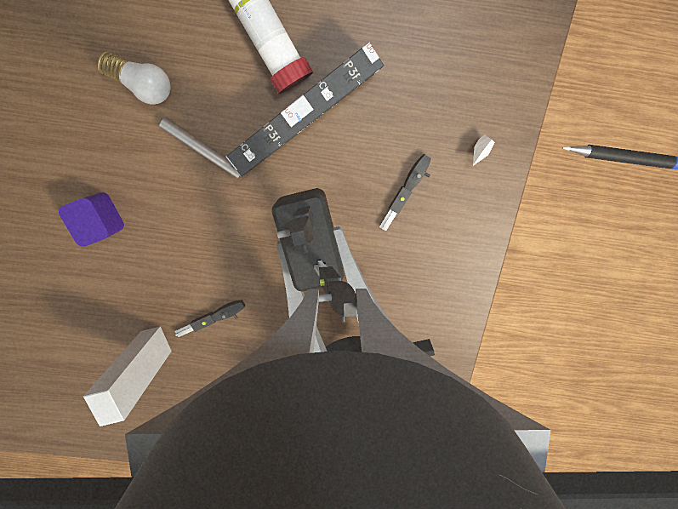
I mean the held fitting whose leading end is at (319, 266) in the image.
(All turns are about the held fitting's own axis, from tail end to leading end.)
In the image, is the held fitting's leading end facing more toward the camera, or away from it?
away
